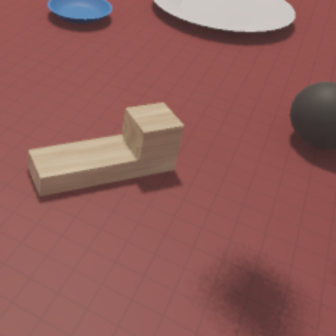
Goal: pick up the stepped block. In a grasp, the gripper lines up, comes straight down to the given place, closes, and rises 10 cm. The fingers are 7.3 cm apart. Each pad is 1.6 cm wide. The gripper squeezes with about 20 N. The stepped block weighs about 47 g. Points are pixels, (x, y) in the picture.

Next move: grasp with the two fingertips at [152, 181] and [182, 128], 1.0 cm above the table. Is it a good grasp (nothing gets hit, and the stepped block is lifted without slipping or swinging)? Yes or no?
No
